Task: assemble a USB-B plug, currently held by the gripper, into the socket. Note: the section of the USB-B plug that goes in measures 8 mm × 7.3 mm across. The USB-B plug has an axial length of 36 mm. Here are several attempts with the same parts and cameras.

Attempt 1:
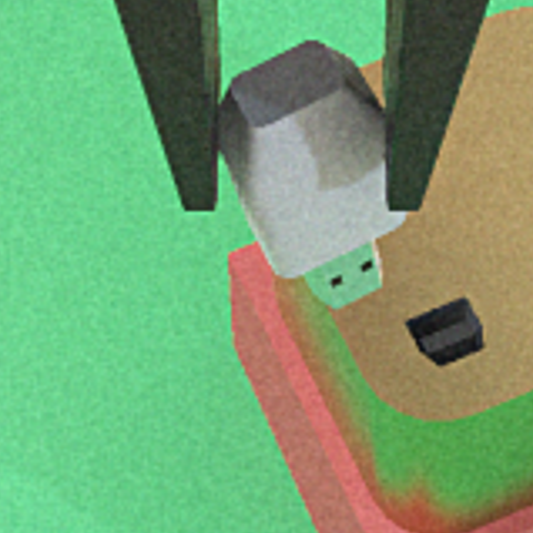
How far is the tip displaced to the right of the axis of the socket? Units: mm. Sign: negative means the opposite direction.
-11.5
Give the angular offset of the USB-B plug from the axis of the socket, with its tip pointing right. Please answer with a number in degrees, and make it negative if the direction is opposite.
6
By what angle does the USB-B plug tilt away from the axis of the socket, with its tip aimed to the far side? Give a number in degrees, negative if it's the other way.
2
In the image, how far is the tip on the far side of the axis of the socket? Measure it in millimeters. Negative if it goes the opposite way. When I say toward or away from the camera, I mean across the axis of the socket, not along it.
-4.9
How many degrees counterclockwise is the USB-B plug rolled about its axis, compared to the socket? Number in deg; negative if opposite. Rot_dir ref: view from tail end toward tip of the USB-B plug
1
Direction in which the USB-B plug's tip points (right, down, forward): [0.17, 0.43, 0.89]

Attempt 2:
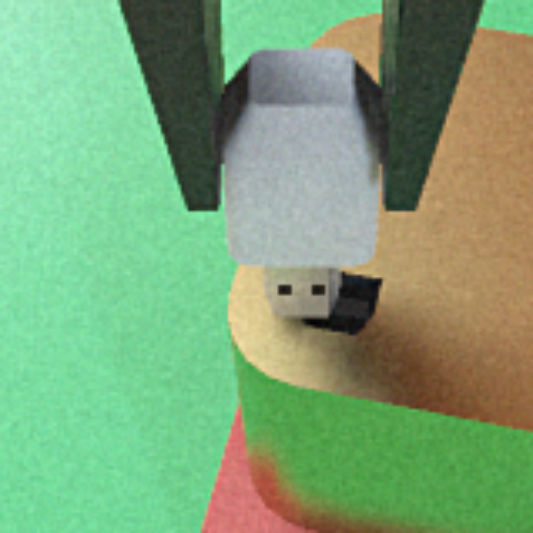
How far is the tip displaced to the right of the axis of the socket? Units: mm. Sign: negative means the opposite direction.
-3.8
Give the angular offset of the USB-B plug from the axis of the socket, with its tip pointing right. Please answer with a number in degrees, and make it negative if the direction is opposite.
-2
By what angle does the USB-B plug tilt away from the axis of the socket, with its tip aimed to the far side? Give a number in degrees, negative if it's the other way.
1
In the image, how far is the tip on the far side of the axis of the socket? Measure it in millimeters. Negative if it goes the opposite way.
1.1
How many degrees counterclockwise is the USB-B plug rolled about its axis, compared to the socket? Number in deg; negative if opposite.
14
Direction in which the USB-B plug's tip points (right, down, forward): [0.00, 0.49, 0.87]

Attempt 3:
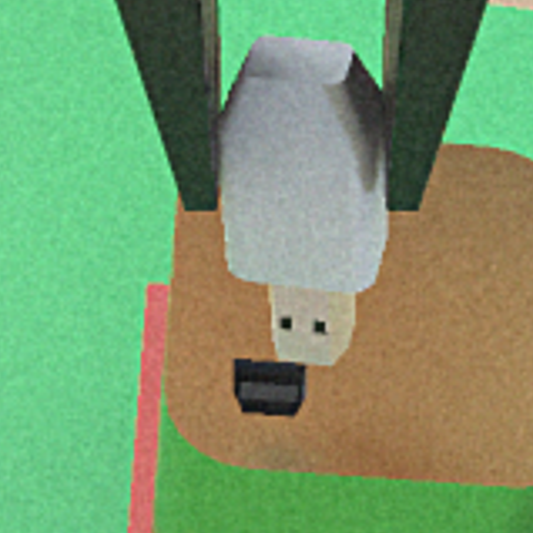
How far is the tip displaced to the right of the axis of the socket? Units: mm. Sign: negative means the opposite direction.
3.6
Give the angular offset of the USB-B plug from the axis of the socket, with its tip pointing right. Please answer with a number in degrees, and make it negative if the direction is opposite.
9
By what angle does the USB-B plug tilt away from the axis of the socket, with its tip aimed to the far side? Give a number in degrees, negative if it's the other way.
-5
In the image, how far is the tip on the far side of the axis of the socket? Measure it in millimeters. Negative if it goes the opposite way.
-2.6
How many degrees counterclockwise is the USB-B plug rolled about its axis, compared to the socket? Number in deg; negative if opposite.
-12
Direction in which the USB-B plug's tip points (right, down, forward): [0.04, 0.70, 0.72]

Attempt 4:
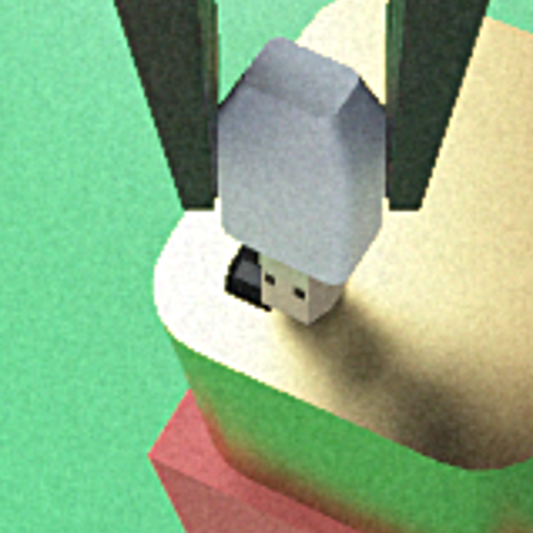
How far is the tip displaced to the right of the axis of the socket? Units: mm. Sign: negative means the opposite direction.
3.7
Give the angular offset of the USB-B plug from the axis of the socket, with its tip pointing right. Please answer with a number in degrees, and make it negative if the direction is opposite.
-7
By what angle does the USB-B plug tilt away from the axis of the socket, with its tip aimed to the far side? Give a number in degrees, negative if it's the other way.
-2
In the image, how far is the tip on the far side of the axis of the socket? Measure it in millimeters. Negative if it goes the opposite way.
-3.8
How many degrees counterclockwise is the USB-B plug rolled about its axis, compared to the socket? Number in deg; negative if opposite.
0
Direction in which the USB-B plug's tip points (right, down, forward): [0.00, 0.49, 0.87]

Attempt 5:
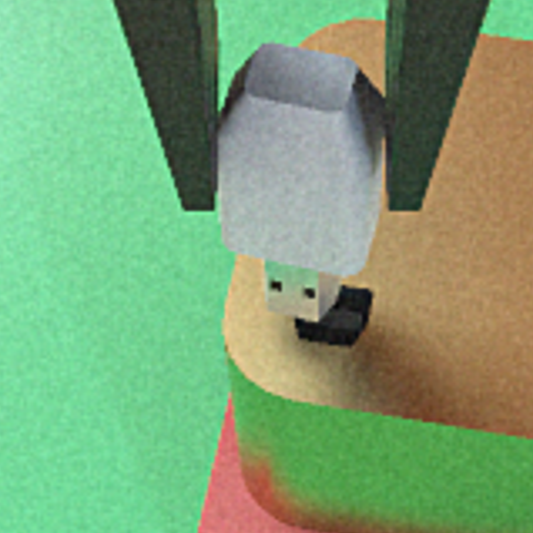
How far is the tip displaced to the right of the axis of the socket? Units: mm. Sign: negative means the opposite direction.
-3.2
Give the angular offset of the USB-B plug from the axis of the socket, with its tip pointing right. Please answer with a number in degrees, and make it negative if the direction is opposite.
-1
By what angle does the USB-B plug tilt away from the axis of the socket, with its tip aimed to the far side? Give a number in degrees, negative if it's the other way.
-2
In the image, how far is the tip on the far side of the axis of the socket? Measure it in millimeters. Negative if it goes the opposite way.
0.7
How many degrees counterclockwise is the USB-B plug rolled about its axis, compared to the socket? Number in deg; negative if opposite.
-4
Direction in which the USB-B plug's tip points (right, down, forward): [0.00, 0.49, 0.87]

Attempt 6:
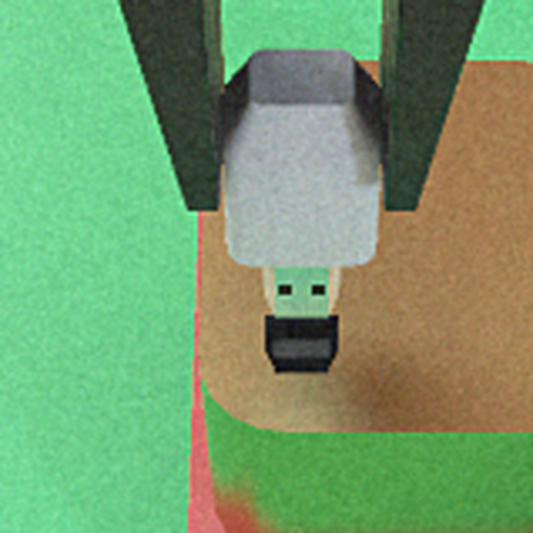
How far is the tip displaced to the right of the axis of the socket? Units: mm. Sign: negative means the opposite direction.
0.0
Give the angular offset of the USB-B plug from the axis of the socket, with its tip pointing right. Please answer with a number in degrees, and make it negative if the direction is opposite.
0
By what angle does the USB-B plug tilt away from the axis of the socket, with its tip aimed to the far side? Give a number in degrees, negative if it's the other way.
0
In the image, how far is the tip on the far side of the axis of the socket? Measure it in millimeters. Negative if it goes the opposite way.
0.0
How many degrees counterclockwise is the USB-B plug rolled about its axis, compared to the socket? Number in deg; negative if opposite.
0
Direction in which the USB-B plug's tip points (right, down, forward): [0.00, 0.49, 0.87]

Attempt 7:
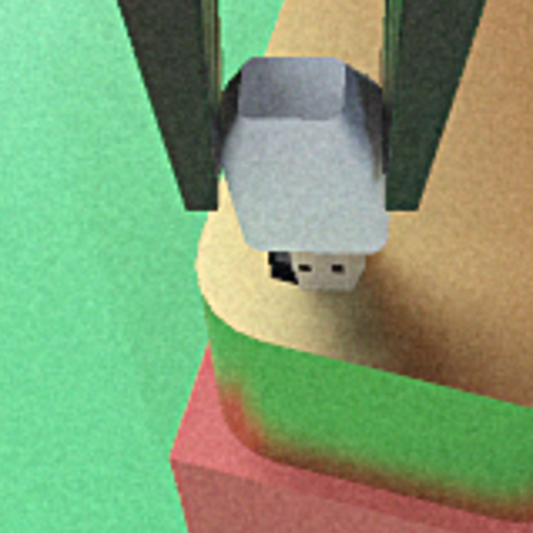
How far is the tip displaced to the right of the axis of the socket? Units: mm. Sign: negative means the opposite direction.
2.5
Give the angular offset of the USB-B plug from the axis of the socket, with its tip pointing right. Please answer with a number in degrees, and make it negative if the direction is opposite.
5
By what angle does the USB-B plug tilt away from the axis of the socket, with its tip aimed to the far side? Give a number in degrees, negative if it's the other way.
2
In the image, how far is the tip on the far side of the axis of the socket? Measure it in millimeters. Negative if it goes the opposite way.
-1.0
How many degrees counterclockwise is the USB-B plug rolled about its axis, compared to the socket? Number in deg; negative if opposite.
12
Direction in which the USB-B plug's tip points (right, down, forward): [0.11, 0.37, 0.92]

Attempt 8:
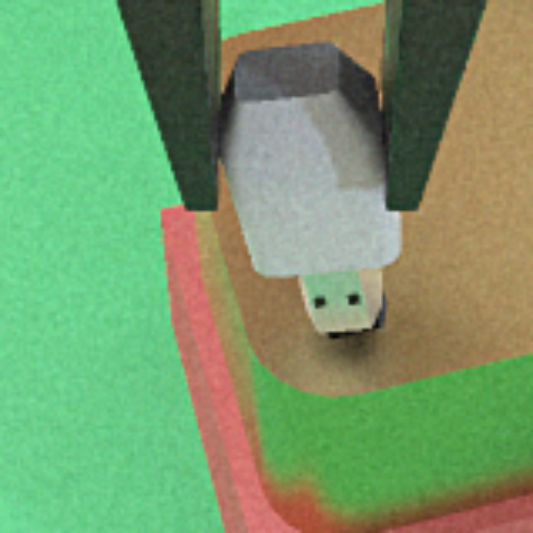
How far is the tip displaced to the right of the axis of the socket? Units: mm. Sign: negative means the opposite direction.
-0.4
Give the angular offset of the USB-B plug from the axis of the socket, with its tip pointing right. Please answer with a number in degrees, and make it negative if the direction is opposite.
8
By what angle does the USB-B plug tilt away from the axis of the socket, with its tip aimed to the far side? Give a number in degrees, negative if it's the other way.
-3
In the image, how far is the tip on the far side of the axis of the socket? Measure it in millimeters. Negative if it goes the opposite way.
-2.3
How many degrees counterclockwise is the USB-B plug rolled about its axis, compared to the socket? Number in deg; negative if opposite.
-15
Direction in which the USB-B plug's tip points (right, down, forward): [0.17, 0.55, 0.82]
